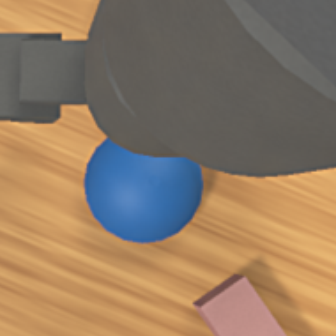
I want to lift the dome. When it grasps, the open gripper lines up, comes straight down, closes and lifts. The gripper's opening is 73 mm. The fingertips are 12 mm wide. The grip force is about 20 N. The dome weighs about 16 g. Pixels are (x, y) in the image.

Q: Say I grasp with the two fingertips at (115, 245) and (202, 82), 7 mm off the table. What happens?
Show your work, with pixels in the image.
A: Way in: clear.
The fingers overlap it by 16 mm from their tips.
Width at the pads: 43 mm
Once gripped, the pads press on it about 20° from head-on.
Weight: about 16 g
Center of mass: (146, 183), 1 mm horizontally from the middle of where it's gripped
The pads can hold that.
Answer: It's held firmly, and lifts cleanly.
